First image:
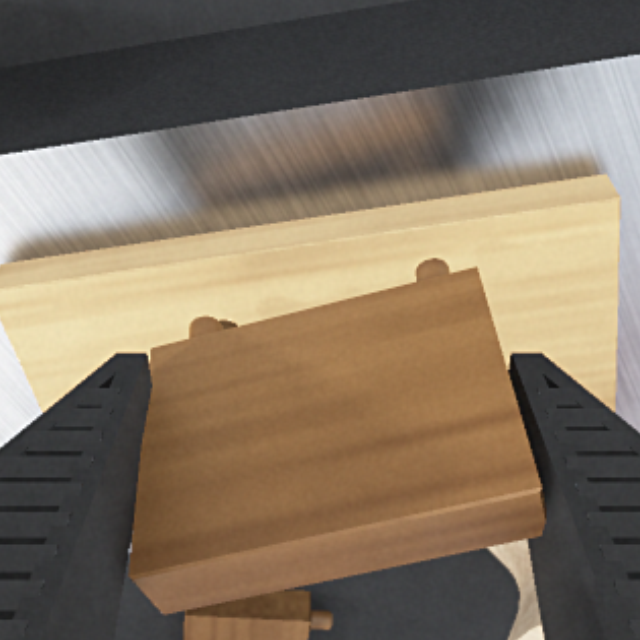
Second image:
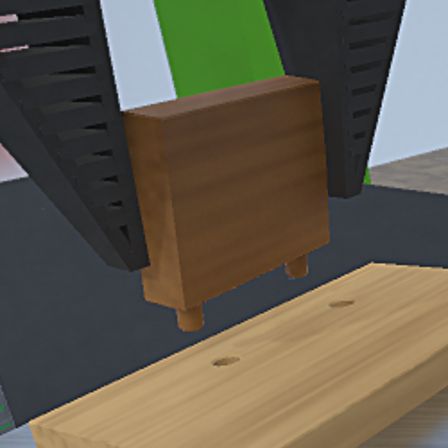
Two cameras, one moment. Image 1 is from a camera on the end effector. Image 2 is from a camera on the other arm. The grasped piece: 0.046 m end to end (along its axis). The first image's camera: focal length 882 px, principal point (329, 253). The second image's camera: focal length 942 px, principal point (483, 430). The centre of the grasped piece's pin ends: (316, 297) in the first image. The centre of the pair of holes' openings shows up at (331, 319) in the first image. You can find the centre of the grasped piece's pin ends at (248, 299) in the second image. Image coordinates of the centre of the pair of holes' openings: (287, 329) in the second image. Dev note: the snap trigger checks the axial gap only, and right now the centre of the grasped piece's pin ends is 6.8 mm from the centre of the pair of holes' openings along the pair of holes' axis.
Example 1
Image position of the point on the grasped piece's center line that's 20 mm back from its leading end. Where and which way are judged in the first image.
(325, 393)
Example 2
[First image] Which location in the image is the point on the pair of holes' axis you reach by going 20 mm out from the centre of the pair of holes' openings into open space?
(334, 397)
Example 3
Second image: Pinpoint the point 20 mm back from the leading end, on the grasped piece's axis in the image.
(240, 215)
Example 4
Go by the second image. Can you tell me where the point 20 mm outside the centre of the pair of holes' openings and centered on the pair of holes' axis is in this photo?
(269, 245)
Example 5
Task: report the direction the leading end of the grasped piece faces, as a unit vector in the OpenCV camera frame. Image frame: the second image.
[-0.04, 0.87, 0.50]
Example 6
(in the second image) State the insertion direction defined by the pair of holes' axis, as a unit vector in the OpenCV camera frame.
[0.11, 0.89, 0.43]
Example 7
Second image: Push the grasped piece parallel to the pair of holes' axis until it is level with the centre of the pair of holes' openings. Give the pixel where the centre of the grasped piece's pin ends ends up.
(254, 326)
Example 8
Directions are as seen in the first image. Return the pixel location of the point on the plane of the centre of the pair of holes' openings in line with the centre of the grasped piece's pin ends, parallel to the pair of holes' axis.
(316, 273)
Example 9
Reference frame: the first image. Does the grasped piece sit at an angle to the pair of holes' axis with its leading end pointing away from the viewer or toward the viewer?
toward
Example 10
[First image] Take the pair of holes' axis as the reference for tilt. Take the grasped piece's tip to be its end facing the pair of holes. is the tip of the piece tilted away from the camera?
no
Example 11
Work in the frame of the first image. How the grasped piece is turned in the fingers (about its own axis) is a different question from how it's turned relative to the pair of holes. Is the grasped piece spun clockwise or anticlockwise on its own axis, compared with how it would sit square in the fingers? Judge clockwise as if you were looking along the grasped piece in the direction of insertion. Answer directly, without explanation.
anticlockwise
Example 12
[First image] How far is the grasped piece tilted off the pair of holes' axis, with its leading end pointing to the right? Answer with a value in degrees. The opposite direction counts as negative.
-3
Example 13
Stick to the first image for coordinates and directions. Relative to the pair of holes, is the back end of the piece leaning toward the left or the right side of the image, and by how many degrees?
Toward the right side, 3 degrees
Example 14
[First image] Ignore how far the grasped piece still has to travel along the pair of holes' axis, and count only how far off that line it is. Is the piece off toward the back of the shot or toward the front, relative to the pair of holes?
Toward the front
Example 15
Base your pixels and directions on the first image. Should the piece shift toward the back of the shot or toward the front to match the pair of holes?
Toward the back
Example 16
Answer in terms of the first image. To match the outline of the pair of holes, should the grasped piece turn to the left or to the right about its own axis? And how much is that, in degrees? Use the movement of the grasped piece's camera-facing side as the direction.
7° right
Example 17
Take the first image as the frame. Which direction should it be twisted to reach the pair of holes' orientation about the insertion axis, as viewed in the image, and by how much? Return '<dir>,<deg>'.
clockwise,7
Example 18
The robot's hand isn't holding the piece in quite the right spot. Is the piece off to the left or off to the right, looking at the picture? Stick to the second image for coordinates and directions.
It's off to the left.
